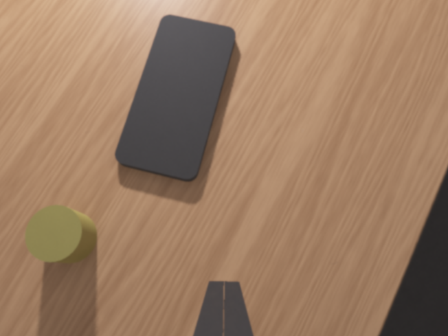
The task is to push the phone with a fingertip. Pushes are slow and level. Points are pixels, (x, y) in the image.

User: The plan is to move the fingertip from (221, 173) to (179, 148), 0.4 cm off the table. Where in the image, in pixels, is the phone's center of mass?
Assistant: (178, 94)

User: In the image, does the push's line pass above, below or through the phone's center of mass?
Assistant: Below it

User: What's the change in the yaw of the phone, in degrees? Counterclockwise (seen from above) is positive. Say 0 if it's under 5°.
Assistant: -14
